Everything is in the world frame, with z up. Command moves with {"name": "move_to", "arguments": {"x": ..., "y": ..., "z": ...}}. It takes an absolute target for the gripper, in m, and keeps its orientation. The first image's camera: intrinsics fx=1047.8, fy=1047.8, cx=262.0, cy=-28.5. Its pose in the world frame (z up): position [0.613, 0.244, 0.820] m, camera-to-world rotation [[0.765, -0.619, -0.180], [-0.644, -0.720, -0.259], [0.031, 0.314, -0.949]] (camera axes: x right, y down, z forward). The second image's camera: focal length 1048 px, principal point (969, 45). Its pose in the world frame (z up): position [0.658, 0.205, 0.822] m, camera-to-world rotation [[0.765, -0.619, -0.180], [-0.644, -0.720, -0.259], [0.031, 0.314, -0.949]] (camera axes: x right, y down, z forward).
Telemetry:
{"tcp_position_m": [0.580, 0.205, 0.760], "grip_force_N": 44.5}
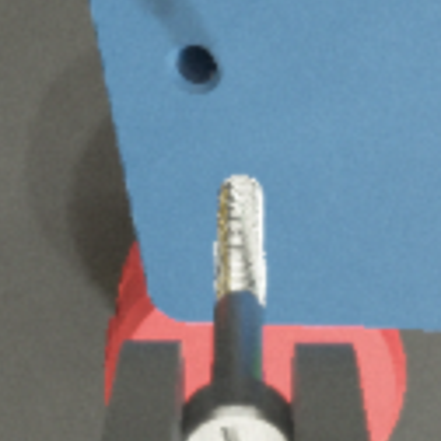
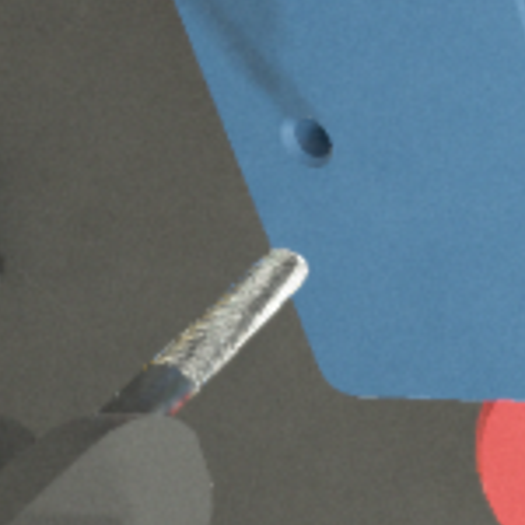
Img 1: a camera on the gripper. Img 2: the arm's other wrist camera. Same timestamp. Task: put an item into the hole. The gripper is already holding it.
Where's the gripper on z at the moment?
0.760
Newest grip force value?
44.5 N
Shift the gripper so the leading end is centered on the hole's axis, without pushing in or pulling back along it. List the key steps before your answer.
Now at [0.580, 0.205, 0.760]
Move by [-0.002, 0.009, -0.002]
x: 0.580 - 0.002 = 0.578
y: 0.205 + 0.009 = 0.214
z: 0.760 - 0.002 = 0.758
Answer: {"name": "move_to", "arguments": {"x": 0.578, "y": 0.214, "z": 0.758}}
